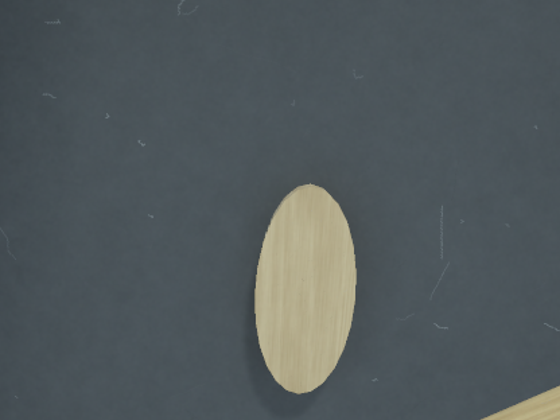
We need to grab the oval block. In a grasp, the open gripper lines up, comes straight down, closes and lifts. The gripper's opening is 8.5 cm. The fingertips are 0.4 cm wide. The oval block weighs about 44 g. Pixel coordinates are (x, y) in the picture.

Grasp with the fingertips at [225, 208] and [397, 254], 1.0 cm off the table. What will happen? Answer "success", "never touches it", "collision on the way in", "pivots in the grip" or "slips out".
success
